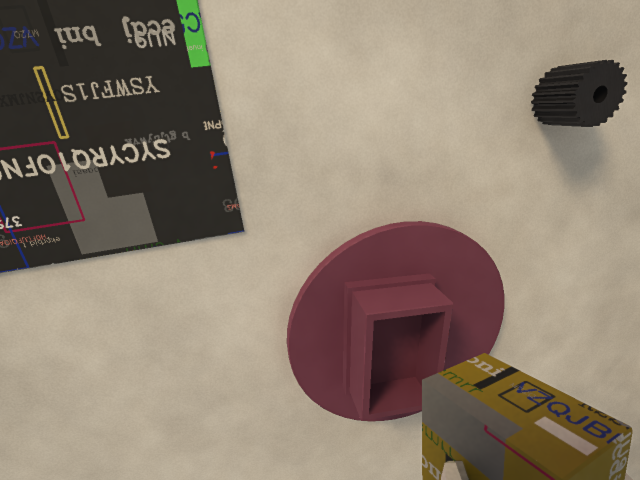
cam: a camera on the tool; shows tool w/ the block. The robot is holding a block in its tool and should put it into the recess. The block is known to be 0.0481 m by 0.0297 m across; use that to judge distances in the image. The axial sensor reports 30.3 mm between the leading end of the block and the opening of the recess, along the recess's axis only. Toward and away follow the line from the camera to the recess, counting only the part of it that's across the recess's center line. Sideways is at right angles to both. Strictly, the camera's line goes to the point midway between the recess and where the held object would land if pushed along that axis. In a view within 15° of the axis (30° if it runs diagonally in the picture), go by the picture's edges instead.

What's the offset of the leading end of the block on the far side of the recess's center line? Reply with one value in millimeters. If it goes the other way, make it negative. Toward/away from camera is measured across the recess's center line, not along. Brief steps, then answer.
Leading end at [452, 423], recess at [405, 365]
Gap along the axis ≈ 30.3 mm
Pushed straight in, it lands at [414, 368]
Its miss has a component of 7.8 px to the far side
Scale that way ≈ 1.7 px/mm
Offset = 7.8 / 1.7 = 4.6 mm
=> 4.6
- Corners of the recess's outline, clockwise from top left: [373, 320], [445, 311], [432, 403], [368, 414]
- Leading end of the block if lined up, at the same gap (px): [441, 420]
